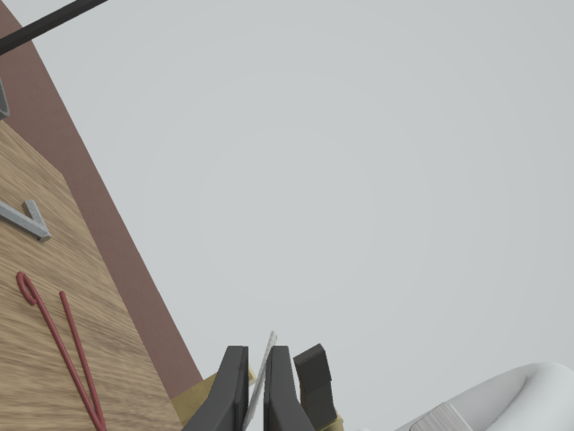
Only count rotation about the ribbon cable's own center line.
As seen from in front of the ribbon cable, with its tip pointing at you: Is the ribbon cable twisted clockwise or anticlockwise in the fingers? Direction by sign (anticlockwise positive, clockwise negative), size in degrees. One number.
16.9
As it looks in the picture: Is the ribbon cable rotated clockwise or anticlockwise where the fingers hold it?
Clockwise
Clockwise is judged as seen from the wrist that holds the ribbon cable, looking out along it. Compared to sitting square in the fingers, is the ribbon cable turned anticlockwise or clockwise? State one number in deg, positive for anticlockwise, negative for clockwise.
-16.9
